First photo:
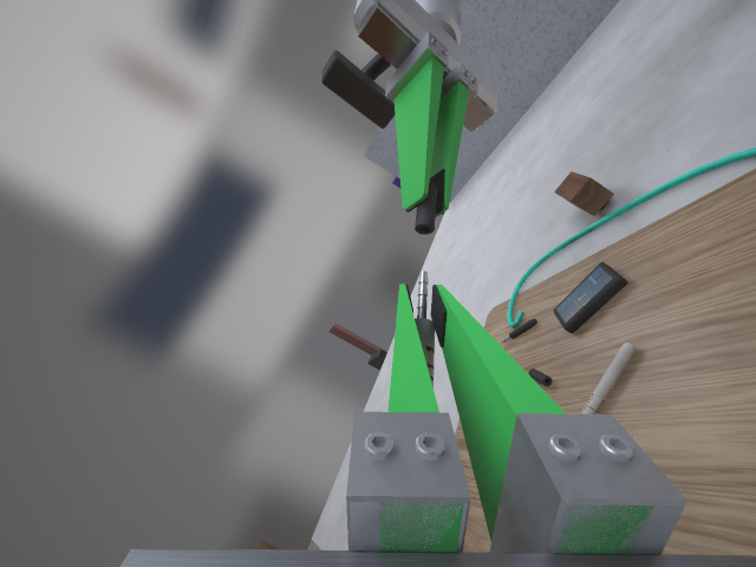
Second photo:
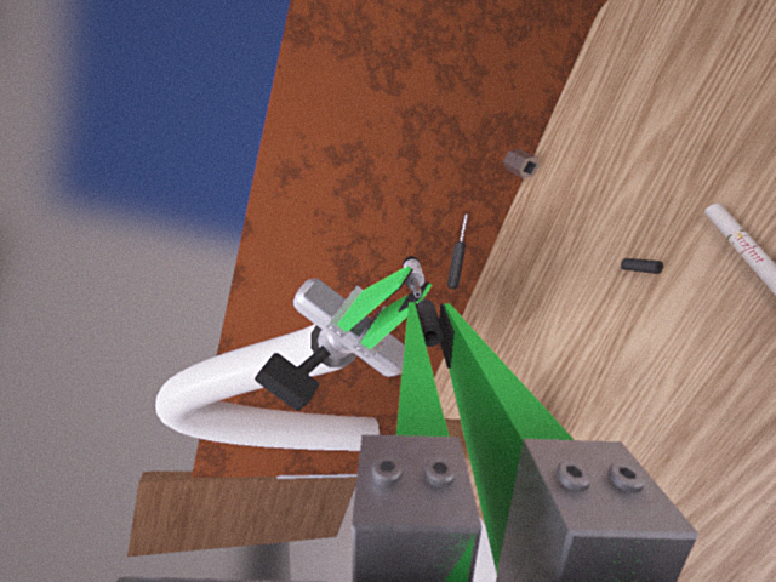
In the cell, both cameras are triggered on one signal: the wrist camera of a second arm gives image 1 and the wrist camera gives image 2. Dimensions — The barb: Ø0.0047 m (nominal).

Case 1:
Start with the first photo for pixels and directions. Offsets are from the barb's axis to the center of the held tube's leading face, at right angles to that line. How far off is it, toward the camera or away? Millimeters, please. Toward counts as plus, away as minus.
-2.8 mm
